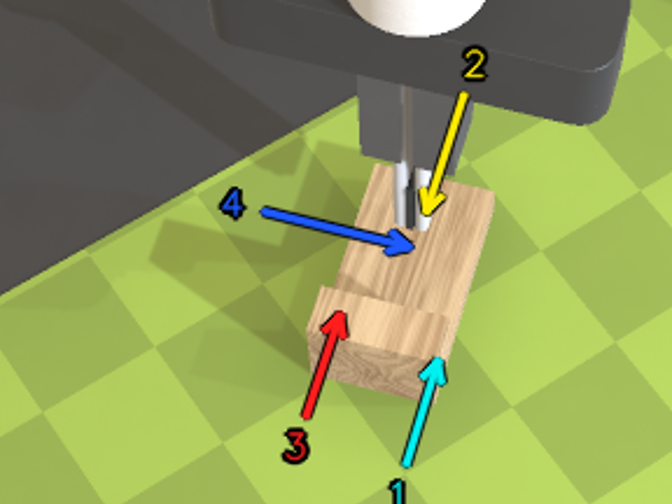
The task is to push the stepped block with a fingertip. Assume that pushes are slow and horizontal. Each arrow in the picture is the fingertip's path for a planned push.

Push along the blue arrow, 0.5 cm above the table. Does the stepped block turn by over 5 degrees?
Yes
